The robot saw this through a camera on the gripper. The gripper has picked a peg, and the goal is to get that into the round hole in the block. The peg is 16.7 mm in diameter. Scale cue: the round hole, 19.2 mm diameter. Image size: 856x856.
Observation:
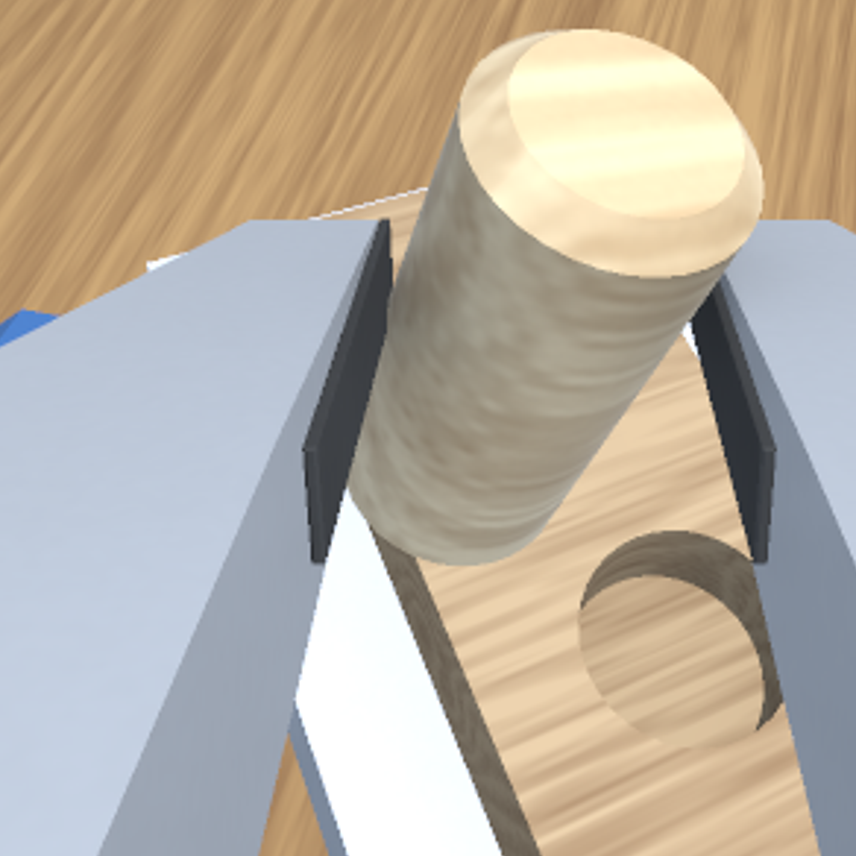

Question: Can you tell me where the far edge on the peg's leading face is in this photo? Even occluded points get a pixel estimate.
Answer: (476, 404)
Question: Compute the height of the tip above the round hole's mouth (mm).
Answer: 20.3 mm
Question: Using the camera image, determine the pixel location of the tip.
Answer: (447, 469)
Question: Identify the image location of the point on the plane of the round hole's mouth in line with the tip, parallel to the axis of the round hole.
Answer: (431, 579)
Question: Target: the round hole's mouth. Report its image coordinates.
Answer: (687, 633)
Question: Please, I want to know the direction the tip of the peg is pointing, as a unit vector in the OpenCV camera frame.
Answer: [-0.29, 0.60, 0.75]
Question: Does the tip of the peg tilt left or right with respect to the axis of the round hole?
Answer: Left
